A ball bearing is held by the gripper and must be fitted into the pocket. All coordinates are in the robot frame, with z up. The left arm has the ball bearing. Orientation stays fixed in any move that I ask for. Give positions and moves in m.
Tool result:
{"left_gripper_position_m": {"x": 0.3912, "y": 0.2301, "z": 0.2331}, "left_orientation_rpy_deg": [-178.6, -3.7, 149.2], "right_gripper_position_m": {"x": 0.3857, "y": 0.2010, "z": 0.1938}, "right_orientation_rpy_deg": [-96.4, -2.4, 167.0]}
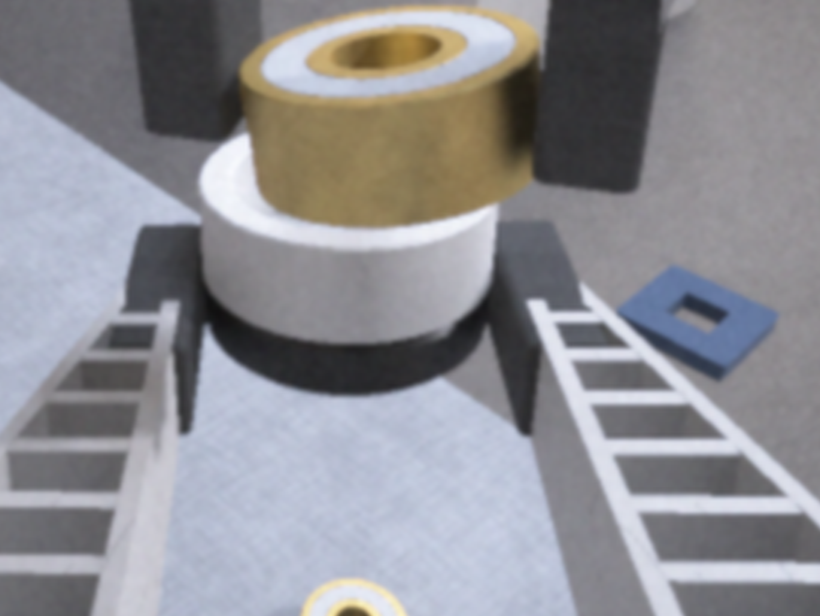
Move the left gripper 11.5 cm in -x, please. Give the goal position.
{"x": 0.2762, "y": 0.2301, "z": 0.2331}
